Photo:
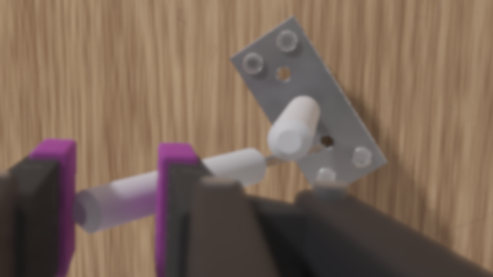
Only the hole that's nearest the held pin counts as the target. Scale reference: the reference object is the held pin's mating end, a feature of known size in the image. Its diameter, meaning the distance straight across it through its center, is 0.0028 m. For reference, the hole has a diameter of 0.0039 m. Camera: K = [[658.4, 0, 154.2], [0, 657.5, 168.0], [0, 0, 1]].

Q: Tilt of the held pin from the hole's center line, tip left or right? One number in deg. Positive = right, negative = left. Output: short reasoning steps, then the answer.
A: Tip at [324, 145]
50 mm back along its center line: [207, 178]
If it were straight, that would be at [318, 183]
The difference has a component of 114.5 px left
At about 4.51 px/mm, that's 114.5 / 4.51 = 25.4 mm
Its tail end leans asin(25.4 / 50) = 31° that way, so its tip points right
Final answer: 31
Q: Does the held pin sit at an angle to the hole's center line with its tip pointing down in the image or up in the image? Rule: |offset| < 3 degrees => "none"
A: none
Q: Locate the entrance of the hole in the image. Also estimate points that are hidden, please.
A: [327, 141]
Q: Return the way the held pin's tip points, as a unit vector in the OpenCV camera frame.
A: [0.72, -0.17, 0.67]
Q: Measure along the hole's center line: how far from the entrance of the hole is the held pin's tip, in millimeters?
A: Can't tell exactly when looking along the axis: probably 7 to 28 mm. A look from the side would help.
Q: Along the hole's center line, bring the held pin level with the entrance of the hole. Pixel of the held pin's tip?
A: [325, 140]
